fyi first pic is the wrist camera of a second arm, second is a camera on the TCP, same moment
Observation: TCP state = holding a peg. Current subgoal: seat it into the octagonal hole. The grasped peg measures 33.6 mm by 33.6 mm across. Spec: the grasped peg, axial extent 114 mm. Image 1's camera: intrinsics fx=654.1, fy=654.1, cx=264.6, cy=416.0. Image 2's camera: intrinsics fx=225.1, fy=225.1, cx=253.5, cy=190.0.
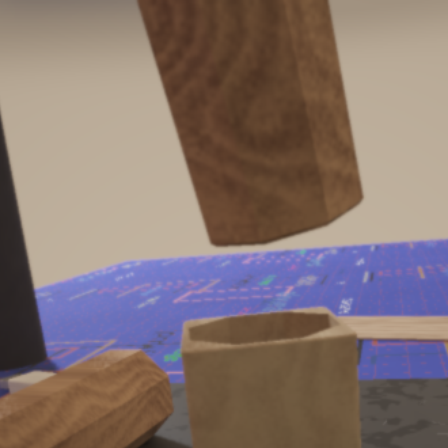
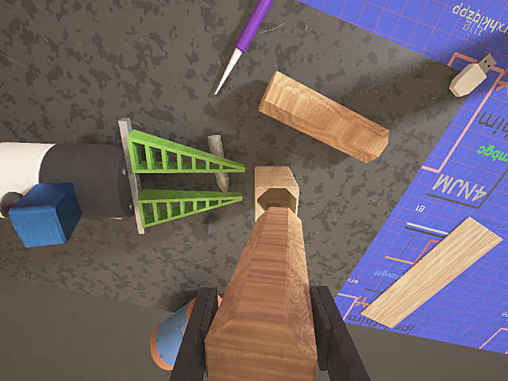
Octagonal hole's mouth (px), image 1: [261, 326]
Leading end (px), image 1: [283, 219]
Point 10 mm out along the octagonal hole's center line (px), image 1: [258, 282]
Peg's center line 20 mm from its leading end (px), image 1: [259, 123]
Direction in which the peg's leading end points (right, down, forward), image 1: [0.25, 0.84, 0.48]
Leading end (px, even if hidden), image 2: [278, 227]
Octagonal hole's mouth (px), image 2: [276, 206]
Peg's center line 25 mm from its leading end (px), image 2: [276, 240]
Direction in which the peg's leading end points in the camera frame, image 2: [0.16, -0.22, 0.96]
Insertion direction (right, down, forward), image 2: [-0.01, -0.40, 0.92]
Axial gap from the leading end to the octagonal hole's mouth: 23 mm
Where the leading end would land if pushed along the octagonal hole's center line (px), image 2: [276, 212]
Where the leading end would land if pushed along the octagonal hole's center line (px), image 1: [290, 323]
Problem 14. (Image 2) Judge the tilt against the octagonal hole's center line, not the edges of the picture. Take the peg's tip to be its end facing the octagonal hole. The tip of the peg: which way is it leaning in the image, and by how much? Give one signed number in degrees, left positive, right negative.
-7°
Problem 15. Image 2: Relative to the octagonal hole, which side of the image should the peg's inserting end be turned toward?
Left
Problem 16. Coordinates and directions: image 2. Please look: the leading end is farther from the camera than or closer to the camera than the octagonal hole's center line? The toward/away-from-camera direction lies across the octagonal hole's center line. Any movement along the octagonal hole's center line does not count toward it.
Farther
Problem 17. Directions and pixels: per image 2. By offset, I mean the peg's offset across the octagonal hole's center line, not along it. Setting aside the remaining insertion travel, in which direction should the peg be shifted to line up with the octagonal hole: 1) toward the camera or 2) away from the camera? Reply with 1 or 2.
1
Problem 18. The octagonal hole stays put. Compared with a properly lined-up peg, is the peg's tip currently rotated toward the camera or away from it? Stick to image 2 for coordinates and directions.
The tip is rotated 13° away from the camera.
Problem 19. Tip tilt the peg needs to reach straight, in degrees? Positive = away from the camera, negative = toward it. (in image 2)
-13°
